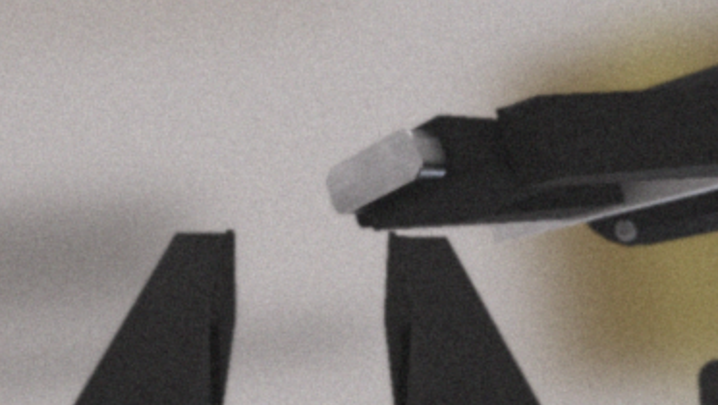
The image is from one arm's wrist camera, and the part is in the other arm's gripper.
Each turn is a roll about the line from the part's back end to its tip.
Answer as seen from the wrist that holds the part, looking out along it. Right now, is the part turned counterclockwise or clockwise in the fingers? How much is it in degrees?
clockwise, 8 degrees
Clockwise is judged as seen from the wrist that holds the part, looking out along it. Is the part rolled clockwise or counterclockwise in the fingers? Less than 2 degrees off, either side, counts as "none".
clockwise
